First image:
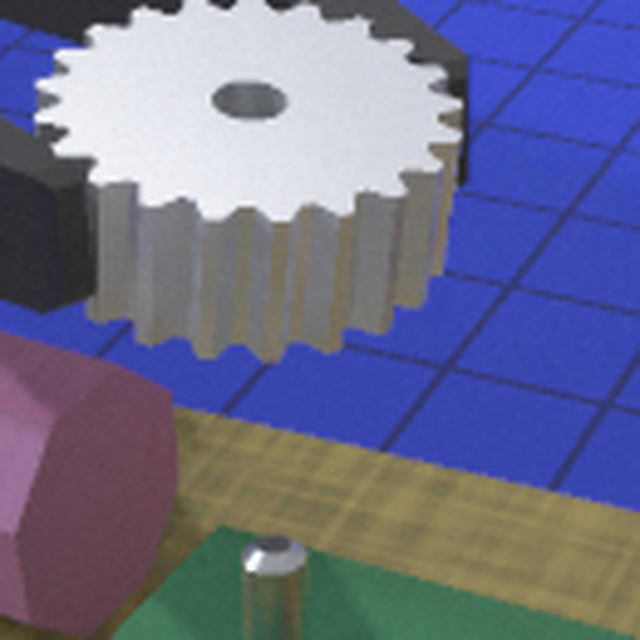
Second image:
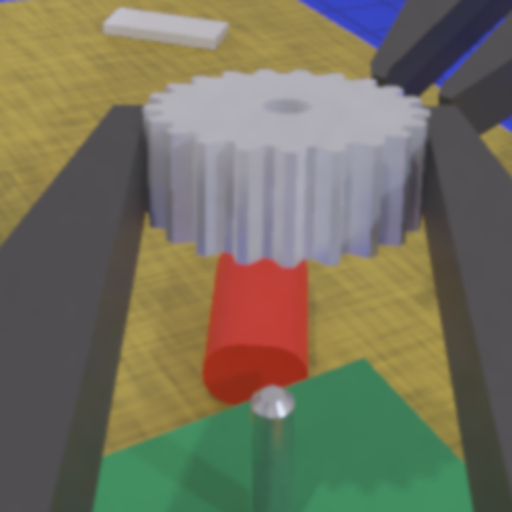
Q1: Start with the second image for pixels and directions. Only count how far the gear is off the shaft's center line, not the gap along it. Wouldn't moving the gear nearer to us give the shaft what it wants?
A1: No

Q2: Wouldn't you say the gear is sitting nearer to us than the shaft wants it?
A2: Yes

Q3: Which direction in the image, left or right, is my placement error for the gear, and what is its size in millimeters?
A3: Right, 1.4 mm

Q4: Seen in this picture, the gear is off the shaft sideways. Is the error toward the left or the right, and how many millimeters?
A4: Toward the right, 1.4 mm

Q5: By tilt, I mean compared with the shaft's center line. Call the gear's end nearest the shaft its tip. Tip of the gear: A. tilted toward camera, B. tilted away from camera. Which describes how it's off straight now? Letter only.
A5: A

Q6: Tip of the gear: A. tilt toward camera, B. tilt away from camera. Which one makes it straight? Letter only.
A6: B

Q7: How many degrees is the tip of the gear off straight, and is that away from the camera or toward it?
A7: 11°, toward the camera
